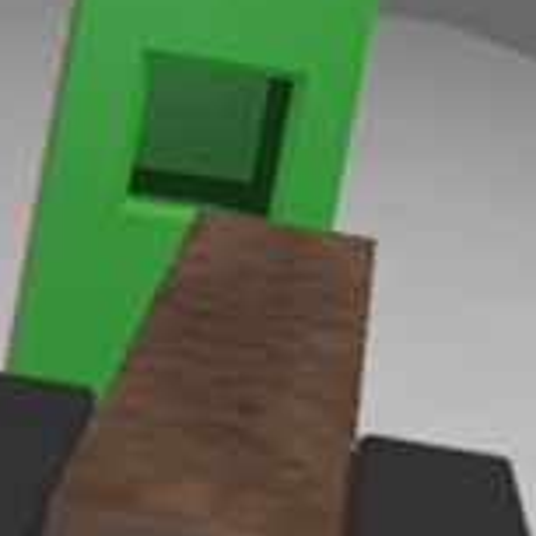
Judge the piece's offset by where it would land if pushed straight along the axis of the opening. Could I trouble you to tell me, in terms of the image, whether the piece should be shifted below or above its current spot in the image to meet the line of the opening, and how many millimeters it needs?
Above, 2 mm
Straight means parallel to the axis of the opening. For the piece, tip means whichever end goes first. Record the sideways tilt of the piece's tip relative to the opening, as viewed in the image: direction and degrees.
Right, 9.9°
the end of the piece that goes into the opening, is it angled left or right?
right
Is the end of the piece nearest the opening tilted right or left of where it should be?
right
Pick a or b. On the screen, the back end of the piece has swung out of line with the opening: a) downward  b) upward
b
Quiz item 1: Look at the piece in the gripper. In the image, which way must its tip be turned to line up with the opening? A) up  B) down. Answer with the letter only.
A
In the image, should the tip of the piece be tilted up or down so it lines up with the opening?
up
